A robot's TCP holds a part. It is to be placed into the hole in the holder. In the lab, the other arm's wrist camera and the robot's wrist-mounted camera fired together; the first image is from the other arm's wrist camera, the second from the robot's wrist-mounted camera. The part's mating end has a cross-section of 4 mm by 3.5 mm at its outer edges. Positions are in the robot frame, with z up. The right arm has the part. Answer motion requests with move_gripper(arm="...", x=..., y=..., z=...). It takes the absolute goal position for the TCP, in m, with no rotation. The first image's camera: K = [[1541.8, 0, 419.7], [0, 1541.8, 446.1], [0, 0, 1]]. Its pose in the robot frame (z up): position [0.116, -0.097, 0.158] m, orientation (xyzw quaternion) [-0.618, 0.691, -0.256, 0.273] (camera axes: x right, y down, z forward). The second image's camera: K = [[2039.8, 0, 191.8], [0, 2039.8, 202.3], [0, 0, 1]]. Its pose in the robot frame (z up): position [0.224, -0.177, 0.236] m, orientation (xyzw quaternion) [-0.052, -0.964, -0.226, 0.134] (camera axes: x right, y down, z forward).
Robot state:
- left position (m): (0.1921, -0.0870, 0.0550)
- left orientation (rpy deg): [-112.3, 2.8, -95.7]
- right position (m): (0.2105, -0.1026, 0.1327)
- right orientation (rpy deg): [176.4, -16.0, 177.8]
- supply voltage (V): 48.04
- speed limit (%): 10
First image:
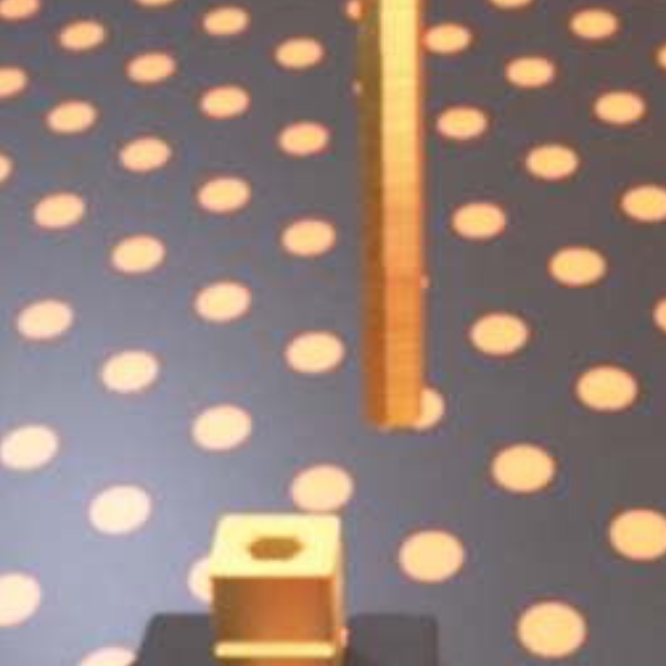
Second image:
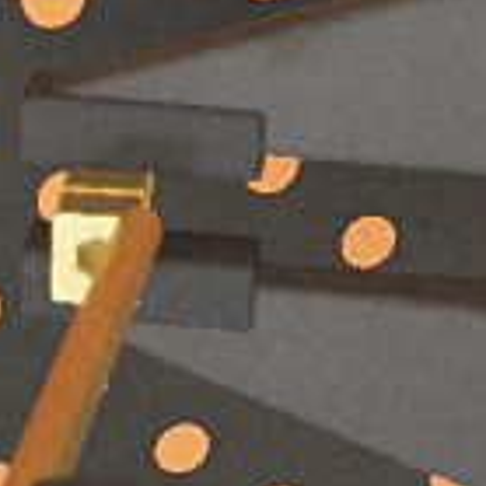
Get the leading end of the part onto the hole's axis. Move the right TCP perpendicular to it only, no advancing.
move_gripper(arm="right", x=0.2156, y=-0.0940, z=0.1317)
